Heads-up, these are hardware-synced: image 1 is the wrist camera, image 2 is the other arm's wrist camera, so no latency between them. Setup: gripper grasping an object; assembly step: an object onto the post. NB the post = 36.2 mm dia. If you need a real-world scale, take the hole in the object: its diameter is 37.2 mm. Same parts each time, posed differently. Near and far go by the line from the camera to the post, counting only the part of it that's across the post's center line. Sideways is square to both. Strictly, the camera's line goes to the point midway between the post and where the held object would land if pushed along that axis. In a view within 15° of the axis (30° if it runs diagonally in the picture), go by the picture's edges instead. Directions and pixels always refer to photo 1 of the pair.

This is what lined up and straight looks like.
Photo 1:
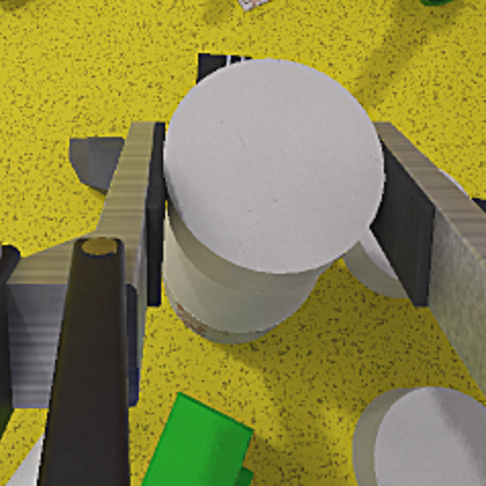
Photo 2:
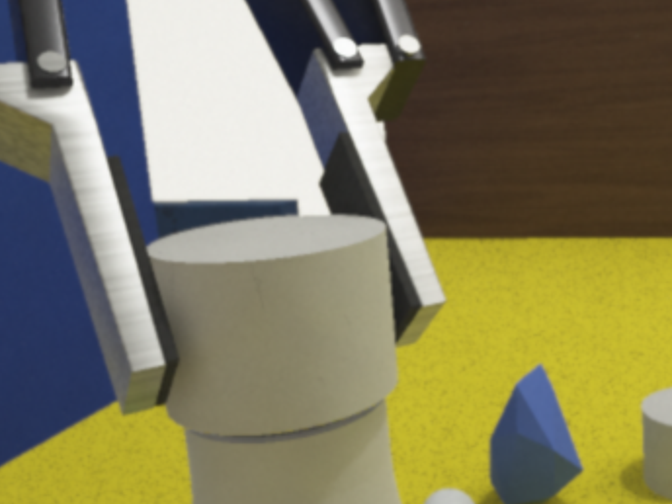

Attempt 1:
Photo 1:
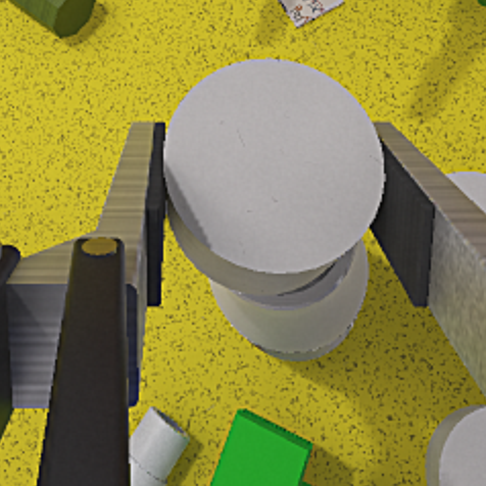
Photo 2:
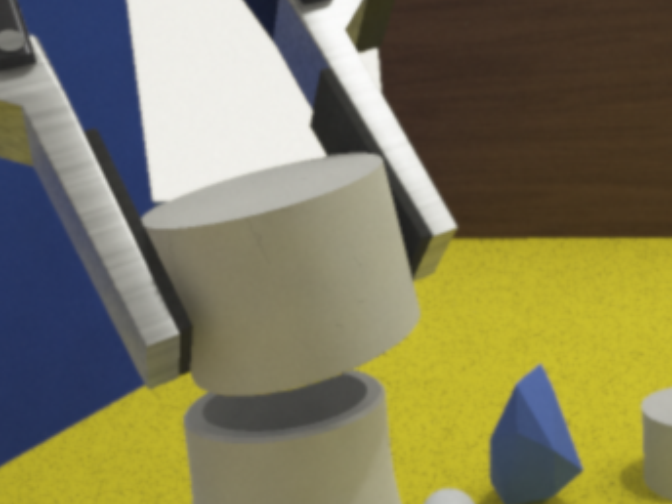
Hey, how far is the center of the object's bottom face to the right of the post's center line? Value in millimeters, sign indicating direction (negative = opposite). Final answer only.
-4
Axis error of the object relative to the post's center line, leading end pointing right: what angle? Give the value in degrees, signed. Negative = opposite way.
-10
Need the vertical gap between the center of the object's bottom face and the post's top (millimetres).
11

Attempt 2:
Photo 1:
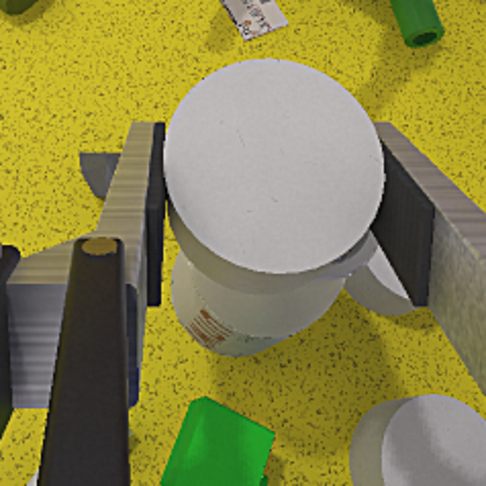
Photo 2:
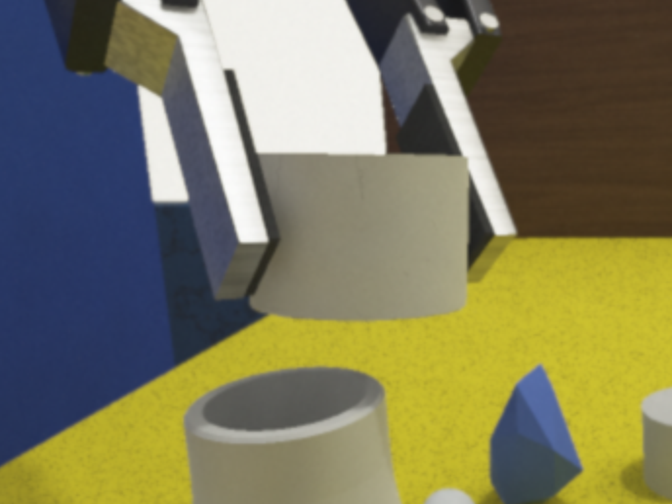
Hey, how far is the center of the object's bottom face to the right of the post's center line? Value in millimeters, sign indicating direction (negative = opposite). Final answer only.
-18
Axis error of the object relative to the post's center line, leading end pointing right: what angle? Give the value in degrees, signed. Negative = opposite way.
8
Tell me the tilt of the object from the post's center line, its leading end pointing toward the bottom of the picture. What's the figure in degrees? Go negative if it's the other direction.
-3
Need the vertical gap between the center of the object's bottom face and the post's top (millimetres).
14

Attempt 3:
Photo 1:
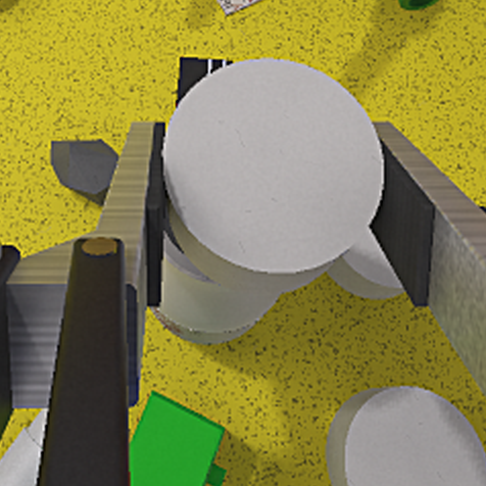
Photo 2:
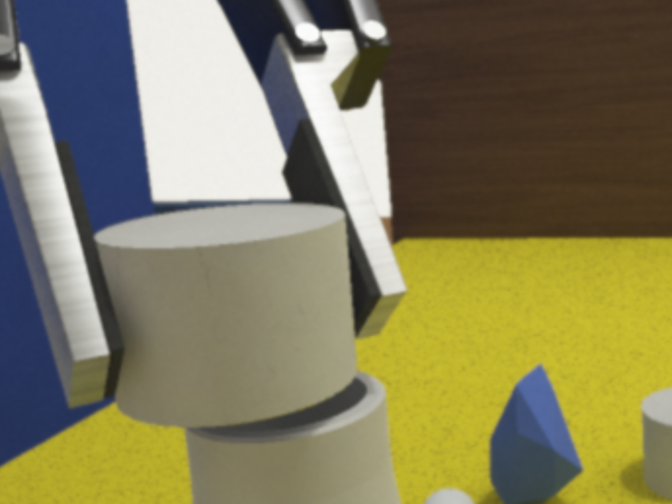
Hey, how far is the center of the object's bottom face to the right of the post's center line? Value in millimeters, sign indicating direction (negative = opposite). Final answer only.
8
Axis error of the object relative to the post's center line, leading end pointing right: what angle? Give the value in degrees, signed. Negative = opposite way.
1
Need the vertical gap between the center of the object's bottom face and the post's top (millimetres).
5

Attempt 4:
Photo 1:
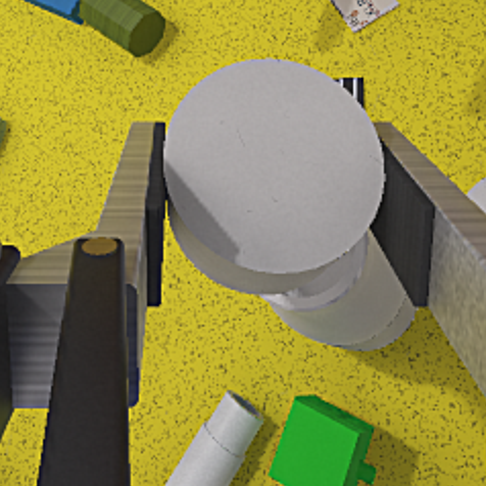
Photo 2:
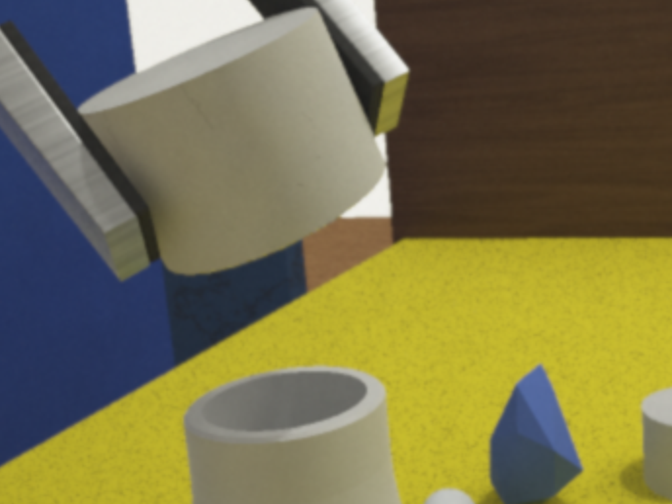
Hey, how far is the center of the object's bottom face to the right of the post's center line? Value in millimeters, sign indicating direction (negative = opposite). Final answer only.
-1
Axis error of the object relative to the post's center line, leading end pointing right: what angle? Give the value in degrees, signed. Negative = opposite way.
-21
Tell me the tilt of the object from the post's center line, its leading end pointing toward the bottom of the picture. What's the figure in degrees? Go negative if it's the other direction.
1
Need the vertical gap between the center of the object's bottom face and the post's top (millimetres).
35
